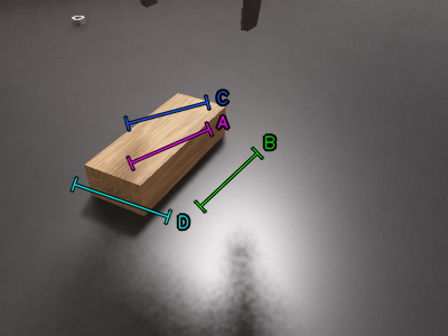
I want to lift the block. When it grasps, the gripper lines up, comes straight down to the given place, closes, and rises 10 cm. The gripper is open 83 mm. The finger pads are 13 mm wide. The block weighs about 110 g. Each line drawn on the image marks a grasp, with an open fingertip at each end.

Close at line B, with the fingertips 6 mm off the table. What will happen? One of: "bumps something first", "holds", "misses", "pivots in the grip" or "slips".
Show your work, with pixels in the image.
Open fingertips: (200, 206) and (257, 153)
Way in: clear.
Between the pads: nothing. They close 28 mm to the side of it.
Answer: misses
